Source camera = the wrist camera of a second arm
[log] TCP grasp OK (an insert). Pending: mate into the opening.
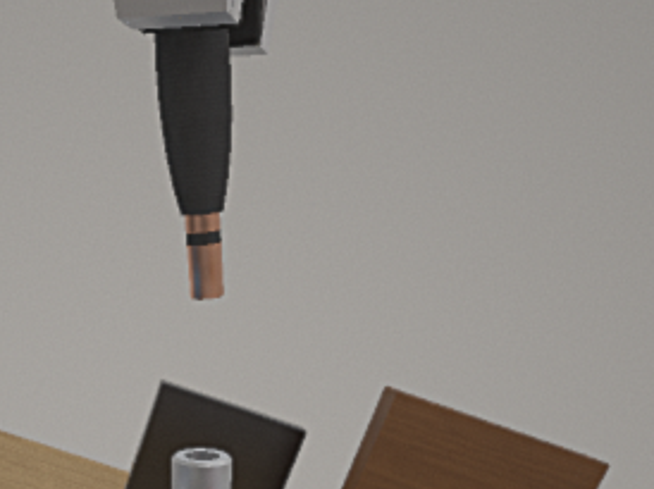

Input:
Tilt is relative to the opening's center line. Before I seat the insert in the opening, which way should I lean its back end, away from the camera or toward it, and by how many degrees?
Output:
Away from the camera, by 5 degrees.
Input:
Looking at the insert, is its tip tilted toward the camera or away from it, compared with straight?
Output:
away
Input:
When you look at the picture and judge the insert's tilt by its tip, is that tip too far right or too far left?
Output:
The tip is too far right.
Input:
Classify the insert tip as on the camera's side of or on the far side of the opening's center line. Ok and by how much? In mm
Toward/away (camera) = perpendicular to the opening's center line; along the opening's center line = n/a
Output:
0 mm
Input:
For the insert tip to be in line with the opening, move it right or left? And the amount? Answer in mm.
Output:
0 mm
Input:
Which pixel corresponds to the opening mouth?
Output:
(202, 455)
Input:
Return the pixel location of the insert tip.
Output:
(207, 296)
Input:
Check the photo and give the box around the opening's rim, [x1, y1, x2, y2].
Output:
[184, 451, 220, 460]
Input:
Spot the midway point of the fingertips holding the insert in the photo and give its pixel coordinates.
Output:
(199, 38)
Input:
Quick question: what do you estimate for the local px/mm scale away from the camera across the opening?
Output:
2.2
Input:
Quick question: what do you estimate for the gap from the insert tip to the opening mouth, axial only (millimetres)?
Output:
18
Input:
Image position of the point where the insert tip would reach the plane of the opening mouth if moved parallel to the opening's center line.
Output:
(201, 455)
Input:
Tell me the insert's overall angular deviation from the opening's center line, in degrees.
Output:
8
